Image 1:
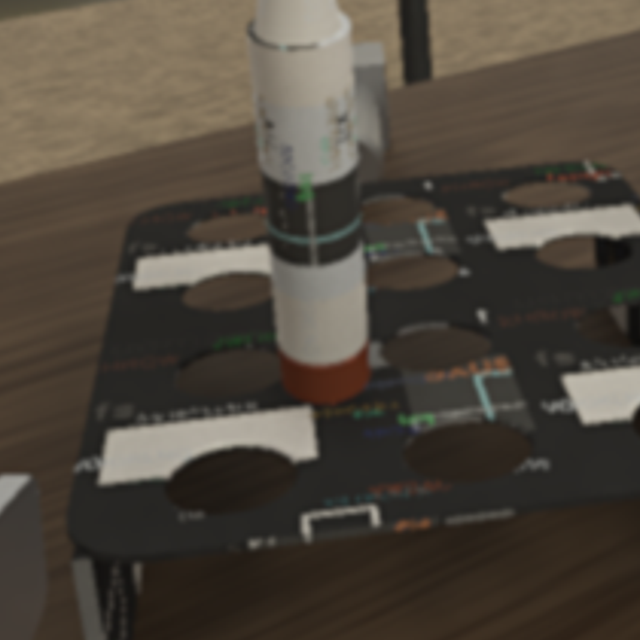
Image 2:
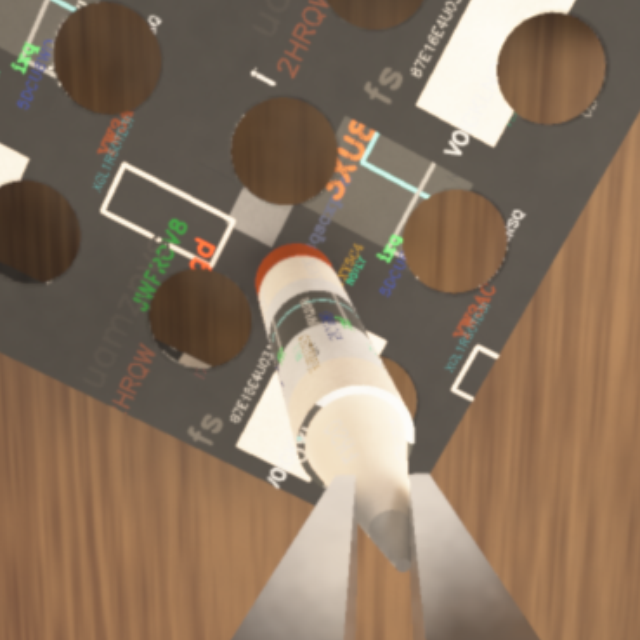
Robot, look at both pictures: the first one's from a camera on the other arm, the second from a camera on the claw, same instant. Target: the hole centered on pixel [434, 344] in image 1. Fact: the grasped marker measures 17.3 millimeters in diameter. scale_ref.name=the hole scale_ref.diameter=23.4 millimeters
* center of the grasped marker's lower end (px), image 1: (326, 378)
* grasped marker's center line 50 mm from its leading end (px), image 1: (308, 159)
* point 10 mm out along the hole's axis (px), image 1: (431, 300)
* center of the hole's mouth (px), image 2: (283, 152)
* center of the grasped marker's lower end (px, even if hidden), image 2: (294, 280)
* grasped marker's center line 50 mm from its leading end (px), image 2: (329, 370)
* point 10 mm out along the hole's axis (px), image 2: (279, 157)
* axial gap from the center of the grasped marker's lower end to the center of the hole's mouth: 2.7 mm
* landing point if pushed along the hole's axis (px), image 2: (295, 277)
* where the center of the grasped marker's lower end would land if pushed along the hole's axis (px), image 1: (327, 390)
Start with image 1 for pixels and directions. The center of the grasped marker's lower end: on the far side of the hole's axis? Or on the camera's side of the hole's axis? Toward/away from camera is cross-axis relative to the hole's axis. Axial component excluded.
camera's side
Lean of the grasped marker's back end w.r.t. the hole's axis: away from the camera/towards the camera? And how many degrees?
towards, 12.5°
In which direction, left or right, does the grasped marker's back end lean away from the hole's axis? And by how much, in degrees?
right, 1.5°
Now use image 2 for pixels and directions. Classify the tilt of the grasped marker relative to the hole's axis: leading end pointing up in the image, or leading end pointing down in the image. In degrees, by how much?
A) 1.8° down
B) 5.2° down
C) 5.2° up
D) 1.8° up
C
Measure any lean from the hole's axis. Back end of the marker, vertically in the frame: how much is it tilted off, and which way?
5.2°, down
